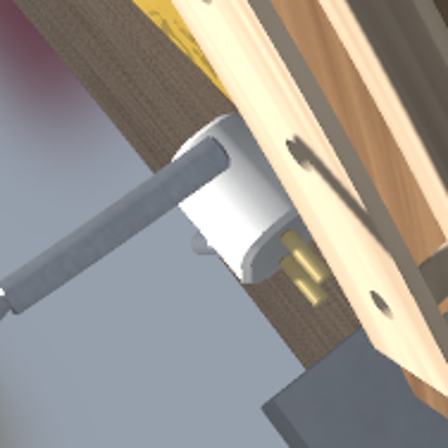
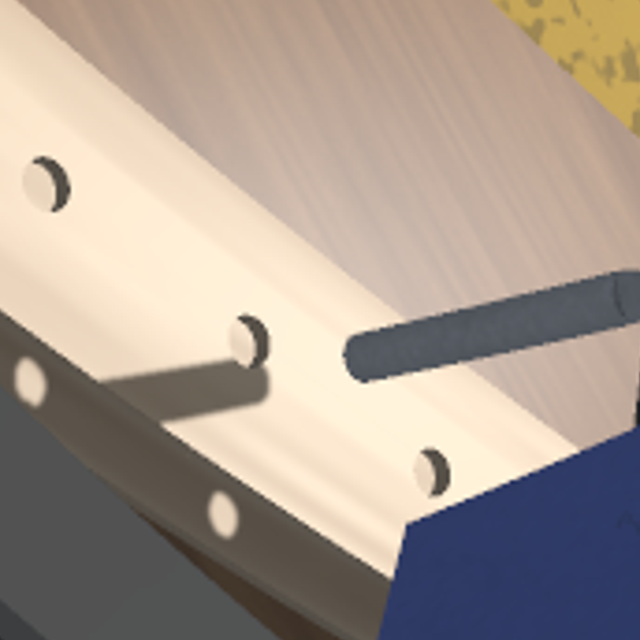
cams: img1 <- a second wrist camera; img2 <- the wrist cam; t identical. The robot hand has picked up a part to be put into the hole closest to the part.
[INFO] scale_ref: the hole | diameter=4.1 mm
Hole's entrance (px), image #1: [298, 155]
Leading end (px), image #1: [221, 149]
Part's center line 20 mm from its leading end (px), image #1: [54, 267]
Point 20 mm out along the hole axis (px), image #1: [142, 278]
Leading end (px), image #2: [358, 358]
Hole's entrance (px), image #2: [249, 341]
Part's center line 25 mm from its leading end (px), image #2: [617, 299]
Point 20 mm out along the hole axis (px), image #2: [431, 298]
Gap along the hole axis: 6 mm
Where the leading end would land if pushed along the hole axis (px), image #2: [303, 370]
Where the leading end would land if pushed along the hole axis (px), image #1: [269, 111]
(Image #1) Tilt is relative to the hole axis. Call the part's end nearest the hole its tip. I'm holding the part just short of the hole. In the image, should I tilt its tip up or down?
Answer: Up
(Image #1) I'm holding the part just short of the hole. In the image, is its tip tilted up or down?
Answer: Down
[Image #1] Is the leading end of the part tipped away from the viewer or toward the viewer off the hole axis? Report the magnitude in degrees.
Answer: Toward, 0.6 deg
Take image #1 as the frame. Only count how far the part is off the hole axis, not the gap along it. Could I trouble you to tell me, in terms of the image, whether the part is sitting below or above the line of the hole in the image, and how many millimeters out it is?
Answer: Above, 5 mm
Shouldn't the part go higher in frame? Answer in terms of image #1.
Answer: No
